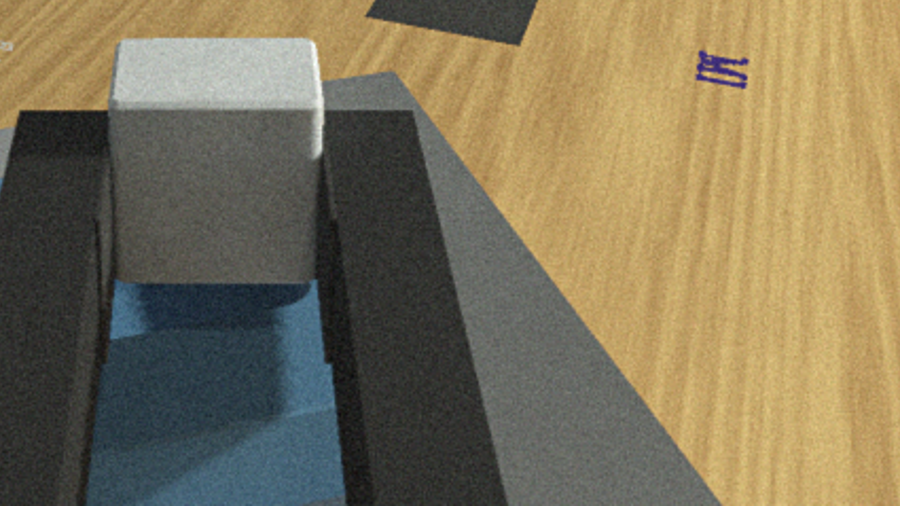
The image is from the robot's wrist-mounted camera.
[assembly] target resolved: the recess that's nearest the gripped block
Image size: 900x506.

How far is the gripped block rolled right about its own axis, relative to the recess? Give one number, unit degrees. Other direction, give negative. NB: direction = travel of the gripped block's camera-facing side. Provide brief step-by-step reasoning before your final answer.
Across its leading end, its midline runs from [124, 246] to [308, 245]
Matched to the recess, that would run from [125, 261] to [303, 230]
So it's rolled about 15° left
So: -15
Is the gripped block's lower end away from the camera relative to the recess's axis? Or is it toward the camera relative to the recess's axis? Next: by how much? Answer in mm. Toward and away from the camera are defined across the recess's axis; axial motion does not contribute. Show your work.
Leading end at [216, 245], recess at [182, 265]
Gap along the axis ≈ 10.4 mm
Pushed straight in, it lands at [216, 303]
Its miss has a component of 38.3 px toward the camera
Scale that way ≈ 4.47 px/mm
Offset = 38.3 / 4.47 = 8.6 mm
So: 8.6 mm toward
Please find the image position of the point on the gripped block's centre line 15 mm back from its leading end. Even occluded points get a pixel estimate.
[215, 158]
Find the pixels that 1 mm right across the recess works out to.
6.6
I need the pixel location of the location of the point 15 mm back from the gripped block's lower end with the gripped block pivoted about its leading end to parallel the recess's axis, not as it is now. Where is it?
[216, 158]
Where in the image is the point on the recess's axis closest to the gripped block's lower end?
[181, 209]
